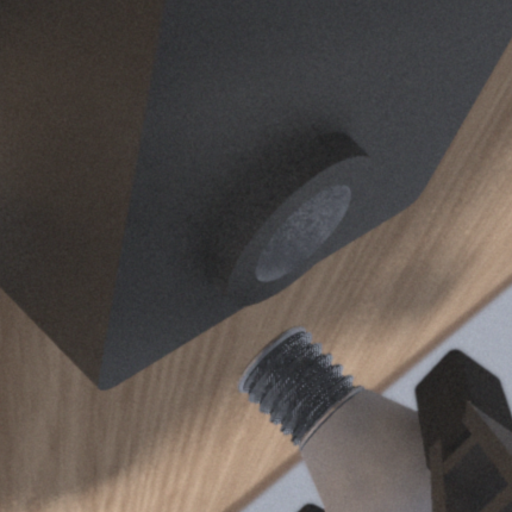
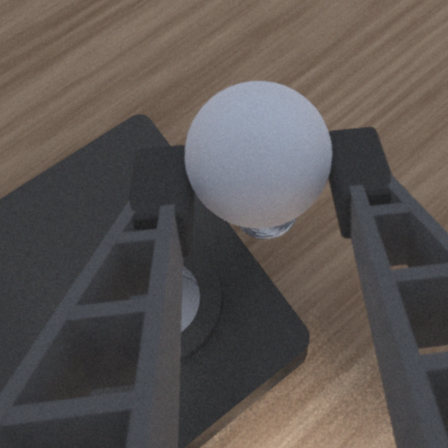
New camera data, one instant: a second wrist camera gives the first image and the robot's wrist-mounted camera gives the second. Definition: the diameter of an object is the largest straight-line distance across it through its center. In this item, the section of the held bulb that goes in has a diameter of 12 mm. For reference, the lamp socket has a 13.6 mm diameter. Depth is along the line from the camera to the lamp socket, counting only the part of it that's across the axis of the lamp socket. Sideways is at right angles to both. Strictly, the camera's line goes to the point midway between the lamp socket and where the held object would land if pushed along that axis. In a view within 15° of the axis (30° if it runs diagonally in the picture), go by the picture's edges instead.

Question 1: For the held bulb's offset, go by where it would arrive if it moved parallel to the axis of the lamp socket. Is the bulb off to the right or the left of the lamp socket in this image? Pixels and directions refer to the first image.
The left
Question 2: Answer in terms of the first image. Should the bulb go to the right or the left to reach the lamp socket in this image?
The right
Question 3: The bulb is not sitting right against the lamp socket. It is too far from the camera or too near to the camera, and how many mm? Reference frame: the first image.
Too far from the camera, by 20.2 mm.
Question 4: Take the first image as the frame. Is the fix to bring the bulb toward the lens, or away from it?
Toward the lens, 20.2 mm.
